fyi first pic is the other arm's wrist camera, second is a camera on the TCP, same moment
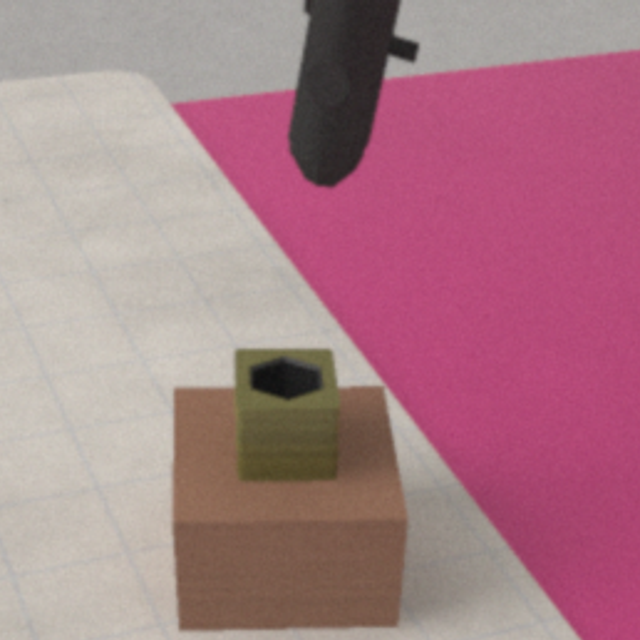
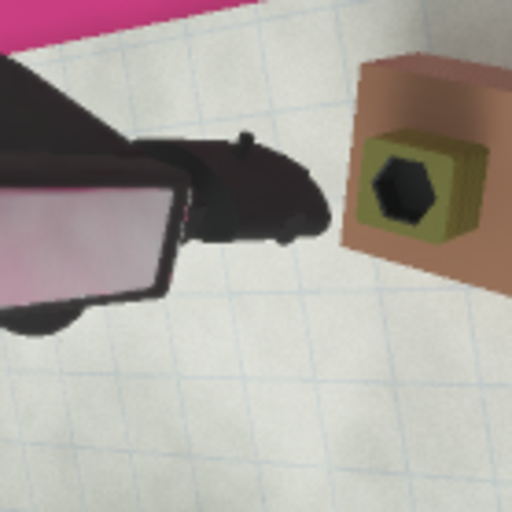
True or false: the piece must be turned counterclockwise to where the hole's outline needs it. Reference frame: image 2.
True
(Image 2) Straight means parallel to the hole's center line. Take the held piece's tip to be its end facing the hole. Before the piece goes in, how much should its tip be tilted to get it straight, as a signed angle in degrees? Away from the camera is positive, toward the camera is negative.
-5°
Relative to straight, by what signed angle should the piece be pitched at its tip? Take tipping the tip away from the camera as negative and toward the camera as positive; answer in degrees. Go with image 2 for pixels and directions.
+5°
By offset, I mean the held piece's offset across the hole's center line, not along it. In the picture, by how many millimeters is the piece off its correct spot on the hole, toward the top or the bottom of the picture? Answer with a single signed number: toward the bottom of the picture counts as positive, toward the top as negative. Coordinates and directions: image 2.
-5.4 mm
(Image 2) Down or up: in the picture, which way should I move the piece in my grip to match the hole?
down
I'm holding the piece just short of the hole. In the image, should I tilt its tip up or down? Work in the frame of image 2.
Up
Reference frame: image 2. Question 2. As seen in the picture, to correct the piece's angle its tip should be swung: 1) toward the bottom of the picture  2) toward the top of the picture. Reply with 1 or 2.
2
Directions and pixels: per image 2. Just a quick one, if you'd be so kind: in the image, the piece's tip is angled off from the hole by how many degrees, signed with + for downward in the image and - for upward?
+9°
